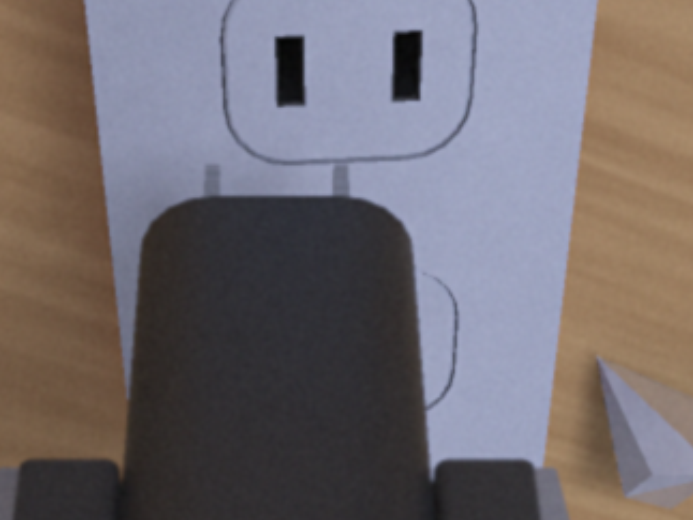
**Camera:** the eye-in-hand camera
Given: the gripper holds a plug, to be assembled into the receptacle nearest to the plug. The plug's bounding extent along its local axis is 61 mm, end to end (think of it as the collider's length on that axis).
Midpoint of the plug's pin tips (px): x=276, y=187
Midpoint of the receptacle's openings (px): x=348, y=69
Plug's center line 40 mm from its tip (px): x=276, y=487
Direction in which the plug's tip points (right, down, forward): [0.00, -0.80, 0.61]
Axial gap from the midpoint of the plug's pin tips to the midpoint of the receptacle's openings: 19.3 mm
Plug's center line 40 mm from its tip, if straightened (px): x=301, y=426
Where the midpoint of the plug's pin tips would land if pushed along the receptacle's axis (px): x=267, y=101
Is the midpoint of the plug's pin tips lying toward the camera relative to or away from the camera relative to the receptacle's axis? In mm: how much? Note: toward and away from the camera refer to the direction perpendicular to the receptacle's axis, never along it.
Away, 2.1 mm
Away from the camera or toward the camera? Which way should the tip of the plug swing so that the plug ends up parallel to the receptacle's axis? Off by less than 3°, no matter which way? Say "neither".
Away
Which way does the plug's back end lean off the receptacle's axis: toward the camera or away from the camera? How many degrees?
Away, 9°
